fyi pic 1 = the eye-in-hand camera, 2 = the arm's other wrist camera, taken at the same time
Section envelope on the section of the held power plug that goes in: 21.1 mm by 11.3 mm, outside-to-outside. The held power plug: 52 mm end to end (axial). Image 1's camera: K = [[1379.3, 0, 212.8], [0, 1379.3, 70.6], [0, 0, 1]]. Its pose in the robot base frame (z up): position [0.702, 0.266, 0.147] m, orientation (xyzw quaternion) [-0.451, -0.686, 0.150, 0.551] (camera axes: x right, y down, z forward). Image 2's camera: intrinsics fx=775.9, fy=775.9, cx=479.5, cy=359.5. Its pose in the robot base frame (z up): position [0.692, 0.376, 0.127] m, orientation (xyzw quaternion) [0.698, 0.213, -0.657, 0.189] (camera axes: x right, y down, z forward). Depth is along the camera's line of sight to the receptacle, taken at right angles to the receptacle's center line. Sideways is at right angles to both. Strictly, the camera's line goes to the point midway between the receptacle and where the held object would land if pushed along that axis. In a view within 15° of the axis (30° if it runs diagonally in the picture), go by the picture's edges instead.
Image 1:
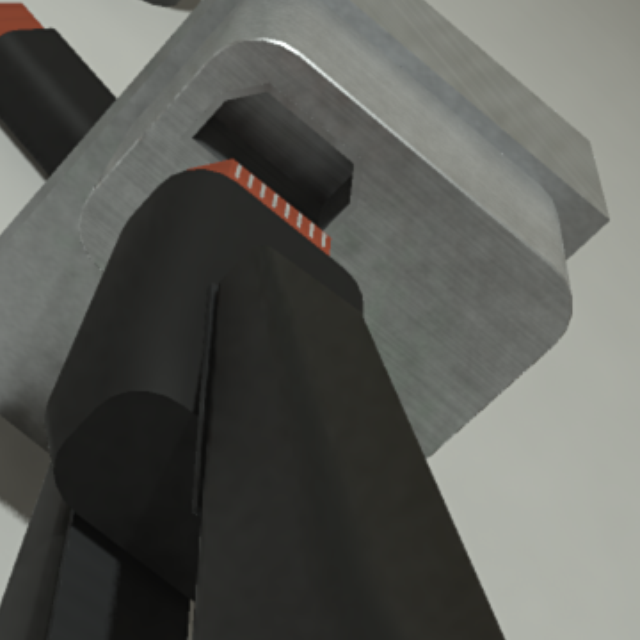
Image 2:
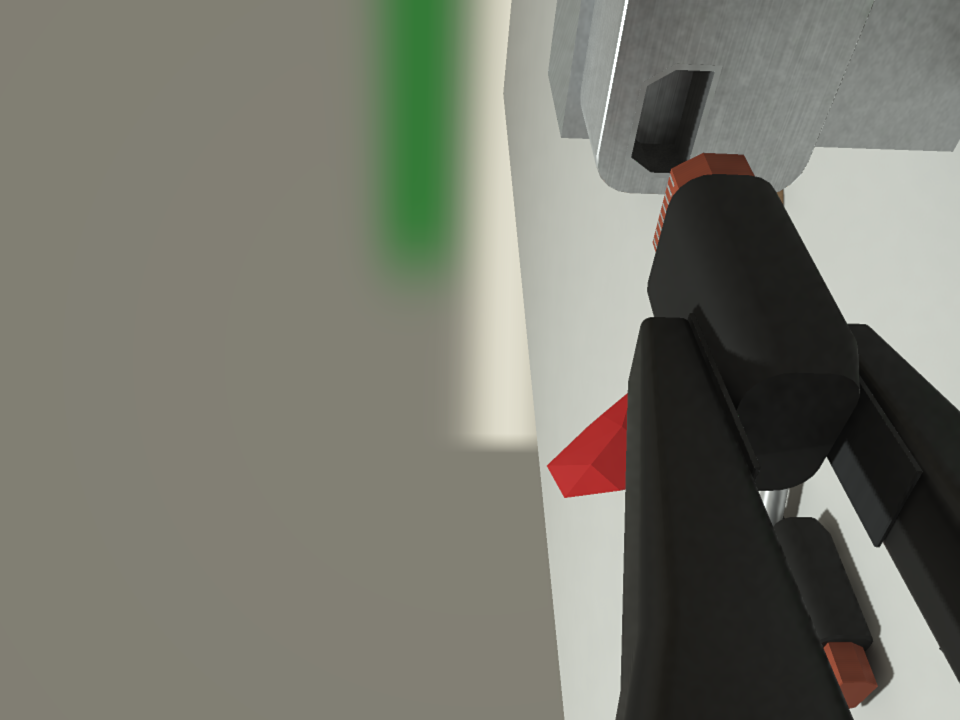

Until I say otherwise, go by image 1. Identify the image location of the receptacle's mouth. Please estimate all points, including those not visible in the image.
(281, 158)

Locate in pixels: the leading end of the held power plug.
(251, 230)

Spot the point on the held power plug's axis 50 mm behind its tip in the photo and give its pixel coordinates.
(191, 493)

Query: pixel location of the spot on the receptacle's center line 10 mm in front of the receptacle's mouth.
(272, 188)

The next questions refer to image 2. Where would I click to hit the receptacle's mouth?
(669, 123)

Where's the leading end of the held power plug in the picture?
(693, 207)

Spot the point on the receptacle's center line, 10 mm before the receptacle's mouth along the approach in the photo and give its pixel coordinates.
(680, 151)

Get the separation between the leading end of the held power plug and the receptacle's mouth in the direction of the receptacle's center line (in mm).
26.0 mm

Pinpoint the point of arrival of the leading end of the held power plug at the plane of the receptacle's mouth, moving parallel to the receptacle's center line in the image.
(663, 130)

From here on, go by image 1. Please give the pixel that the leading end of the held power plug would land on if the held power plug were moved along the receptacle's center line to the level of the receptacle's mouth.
(277, 148)

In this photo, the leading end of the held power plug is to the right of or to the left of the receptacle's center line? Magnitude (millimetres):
left, 1.0 mm

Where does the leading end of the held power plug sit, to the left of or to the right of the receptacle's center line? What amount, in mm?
left, 1.0 mm

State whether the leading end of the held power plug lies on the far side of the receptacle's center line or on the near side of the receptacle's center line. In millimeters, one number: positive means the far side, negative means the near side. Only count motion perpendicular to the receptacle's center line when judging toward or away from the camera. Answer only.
-1.3

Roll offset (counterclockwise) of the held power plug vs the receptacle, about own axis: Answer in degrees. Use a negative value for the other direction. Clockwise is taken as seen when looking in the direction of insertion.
0.0

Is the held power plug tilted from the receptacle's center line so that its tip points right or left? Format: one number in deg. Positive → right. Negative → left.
-2.1

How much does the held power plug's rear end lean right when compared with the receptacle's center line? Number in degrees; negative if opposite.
2.1

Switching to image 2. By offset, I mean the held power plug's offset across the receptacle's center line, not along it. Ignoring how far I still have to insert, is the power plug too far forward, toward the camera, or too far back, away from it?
It's too far back.

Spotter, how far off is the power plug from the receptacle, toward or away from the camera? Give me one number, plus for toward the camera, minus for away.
-0.8 mm
